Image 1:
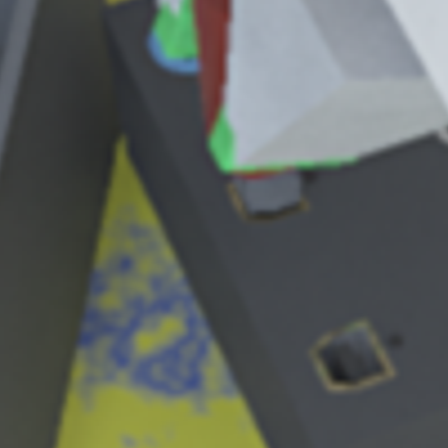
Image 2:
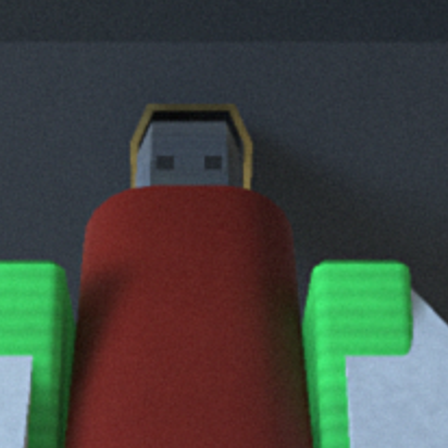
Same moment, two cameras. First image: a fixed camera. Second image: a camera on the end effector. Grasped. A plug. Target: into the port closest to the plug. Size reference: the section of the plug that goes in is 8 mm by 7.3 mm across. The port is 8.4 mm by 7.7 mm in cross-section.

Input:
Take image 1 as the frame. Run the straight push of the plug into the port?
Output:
Yes. It's lined up and straight, so slide it straight in.
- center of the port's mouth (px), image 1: x=266, y=193
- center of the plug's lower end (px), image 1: x=265, y=189
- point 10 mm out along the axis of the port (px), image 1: x=261, y=148
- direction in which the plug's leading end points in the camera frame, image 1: [0.01, 0.50, 0.87]
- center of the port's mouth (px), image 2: x=191, y=153
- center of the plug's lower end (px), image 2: x=188, y=160
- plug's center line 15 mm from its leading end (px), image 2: x=188, y=283
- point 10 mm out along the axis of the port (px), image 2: x=191, y=230
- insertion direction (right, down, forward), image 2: [0.00, -0.71, 0.70]
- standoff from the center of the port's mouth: 1.2 mm
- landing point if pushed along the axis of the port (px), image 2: x=188, y=152
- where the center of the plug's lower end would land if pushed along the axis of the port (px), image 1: x=266, y=194
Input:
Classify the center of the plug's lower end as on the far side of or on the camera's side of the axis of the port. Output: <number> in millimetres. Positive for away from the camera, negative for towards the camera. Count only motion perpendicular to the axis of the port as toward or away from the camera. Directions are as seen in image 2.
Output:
-0.1
